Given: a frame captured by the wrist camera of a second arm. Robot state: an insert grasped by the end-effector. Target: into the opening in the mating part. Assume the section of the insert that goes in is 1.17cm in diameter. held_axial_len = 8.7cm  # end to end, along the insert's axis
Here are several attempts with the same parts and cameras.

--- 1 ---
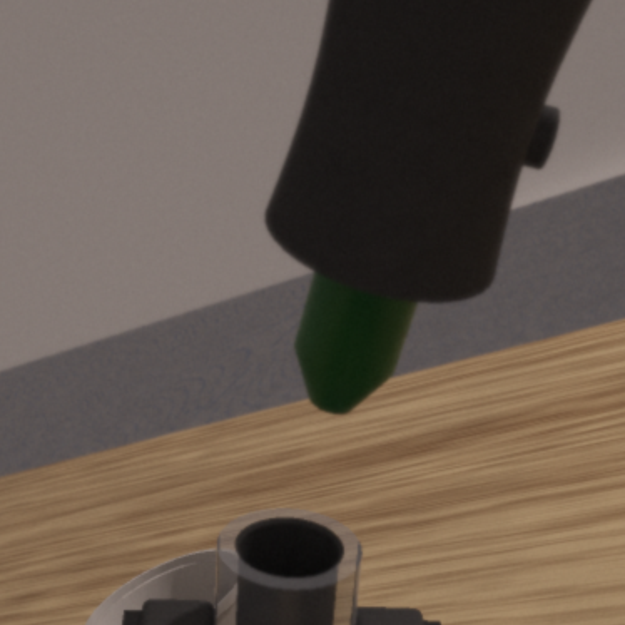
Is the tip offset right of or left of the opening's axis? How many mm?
3.6 mm right
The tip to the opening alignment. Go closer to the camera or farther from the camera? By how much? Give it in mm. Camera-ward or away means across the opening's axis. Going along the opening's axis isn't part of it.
1.9 mm closer
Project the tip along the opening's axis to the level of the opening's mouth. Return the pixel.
(319, 540)
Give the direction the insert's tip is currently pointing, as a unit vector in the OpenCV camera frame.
[-0.21, 0.83, 0.52]

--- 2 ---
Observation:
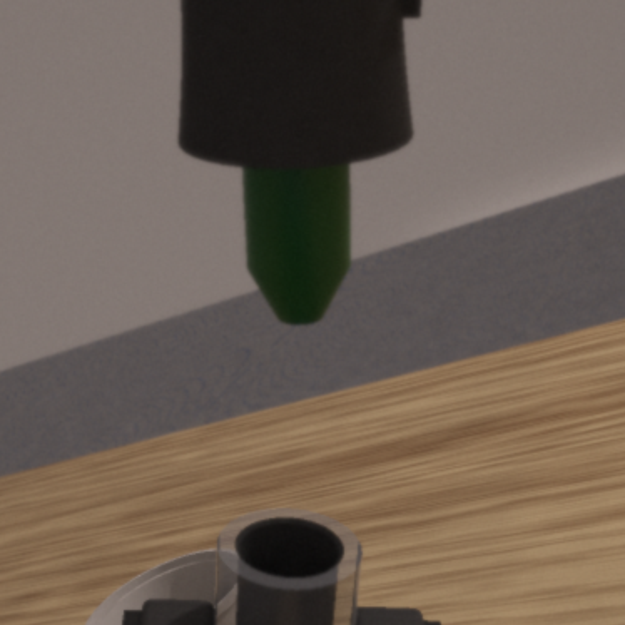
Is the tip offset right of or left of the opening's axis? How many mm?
0.6 mm left
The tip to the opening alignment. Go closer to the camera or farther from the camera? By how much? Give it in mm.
4.7 mm closer
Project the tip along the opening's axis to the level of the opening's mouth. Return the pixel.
(286, 525)
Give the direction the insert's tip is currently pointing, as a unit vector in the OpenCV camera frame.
[0.05, 0.90, 0.43]

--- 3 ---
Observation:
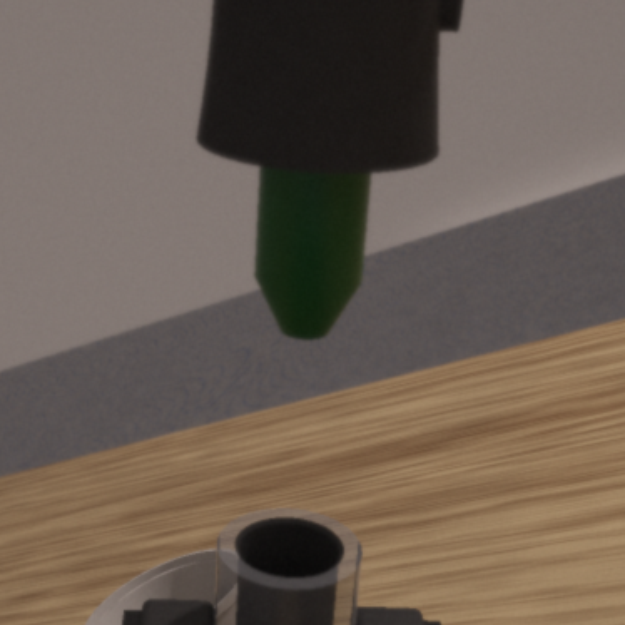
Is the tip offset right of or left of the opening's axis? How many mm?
0.0 mm
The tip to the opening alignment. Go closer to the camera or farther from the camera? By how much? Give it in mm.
0.0 mm
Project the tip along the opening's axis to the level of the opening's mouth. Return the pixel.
(289, 546)
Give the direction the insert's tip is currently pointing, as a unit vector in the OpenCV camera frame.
[-0.04, 0.92, 0.39]

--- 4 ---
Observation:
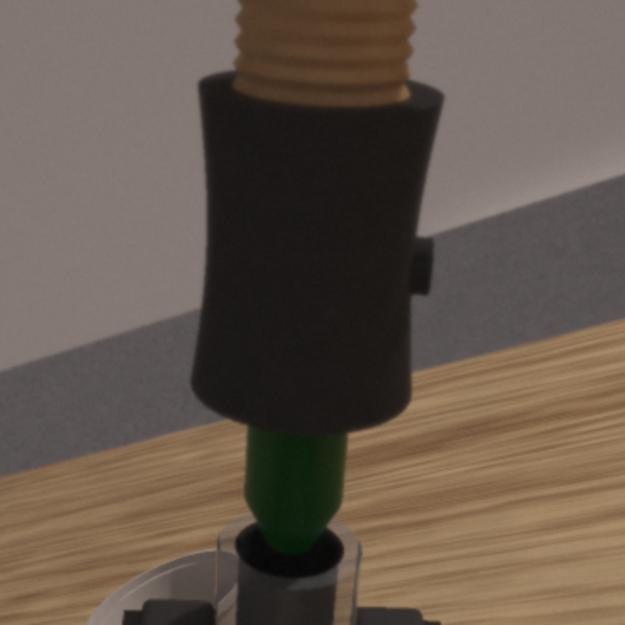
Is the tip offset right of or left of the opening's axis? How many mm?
0.0 mm
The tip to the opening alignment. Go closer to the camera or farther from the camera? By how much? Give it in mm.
0.1 mm closer
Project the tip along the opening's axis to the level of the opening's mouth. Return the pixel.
(289, 545)
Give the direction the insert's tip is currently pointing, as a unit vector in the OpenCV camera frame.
[-0.04, 0.92, 0.39]

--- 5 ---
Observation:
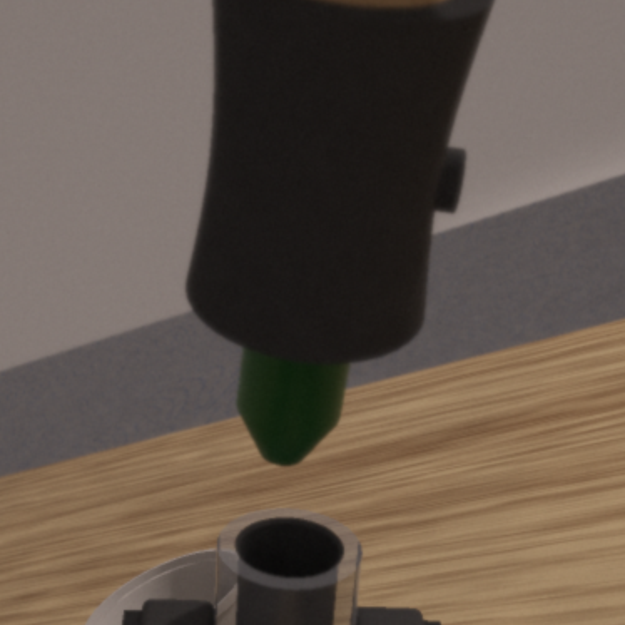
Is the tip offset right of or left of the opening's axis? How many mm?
1.6 mm left
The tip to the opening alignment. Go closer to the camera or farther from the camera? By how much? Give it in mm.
1.8 mm farther
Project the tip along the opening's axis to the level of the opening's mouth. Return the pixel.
(275, 553)
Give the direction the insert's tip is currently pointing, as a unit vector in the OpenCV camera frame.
[-0.10, 0.82, 0.56]

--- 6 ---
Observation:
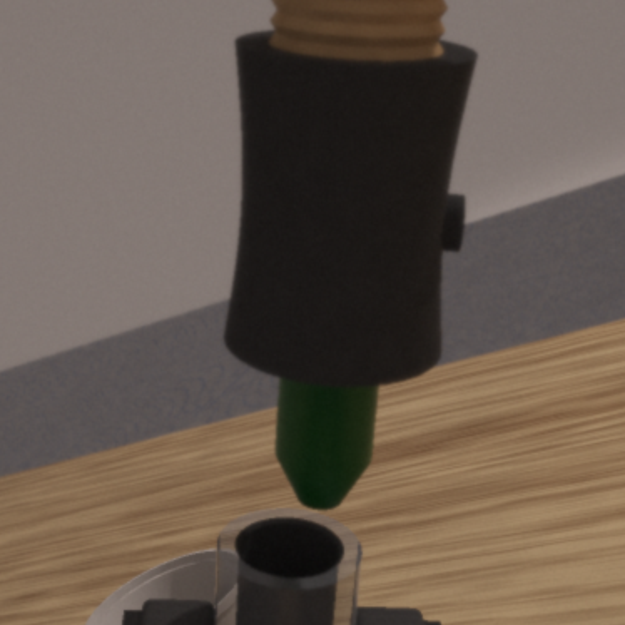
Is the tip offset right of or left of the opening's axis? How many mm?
3.2 mm right
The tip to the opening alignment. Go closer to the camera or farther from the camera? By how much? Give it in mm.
4.2 mm closer
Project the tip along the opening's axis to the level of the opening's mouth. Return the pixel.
(317, 529)
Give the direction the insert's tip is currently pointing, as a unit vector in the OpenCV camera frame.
[-0.04, 0.92, 0.39]

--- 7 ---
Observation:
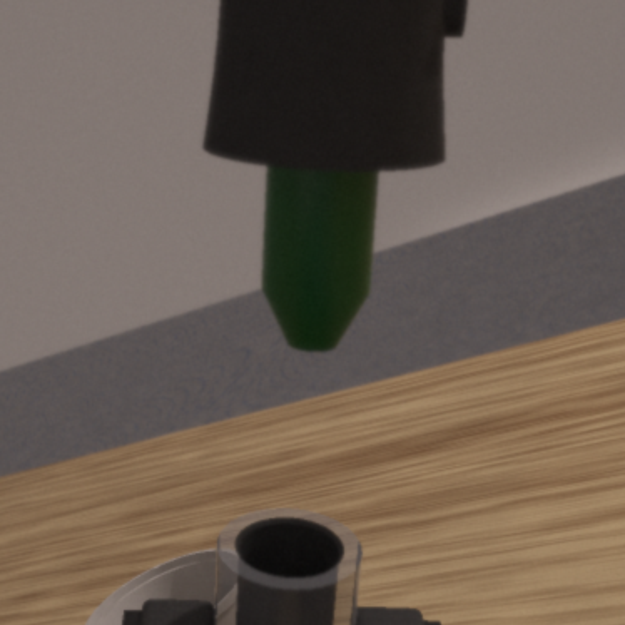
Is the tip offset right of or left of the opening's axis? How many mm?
1.0 mm right
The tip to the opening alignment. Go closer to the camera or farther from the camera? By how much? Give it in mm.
2.1 mm farther
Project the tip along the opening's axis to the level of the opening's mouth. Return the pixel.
(296, 556)
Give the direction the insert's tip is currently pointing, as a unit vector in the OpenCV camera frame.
[-0.04, 0.95, 0.31]

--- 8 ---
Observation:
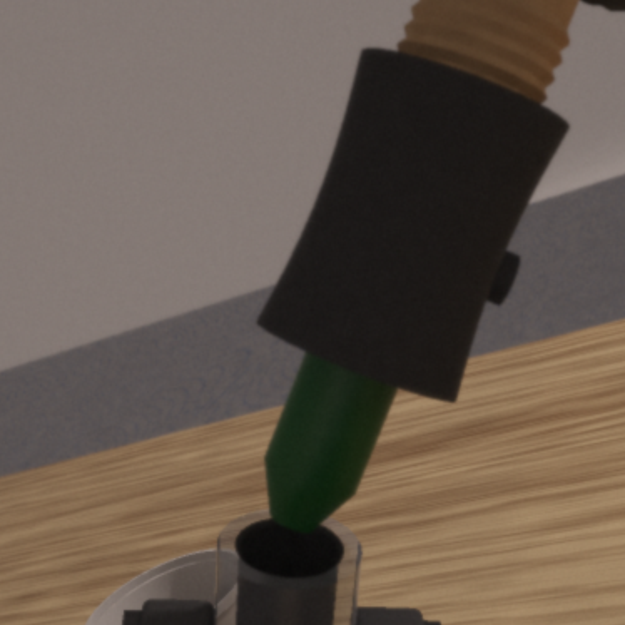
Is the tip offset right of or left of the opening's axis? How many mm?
0.1 mm left
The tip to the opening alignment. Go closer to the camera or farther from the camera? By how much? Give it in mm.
0.0 mm
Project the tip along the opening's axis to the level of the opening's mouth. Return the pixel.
(289, 546)
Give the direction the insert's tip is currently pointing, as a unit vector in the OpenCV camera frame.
[-0.36, 0.93, 0.13]
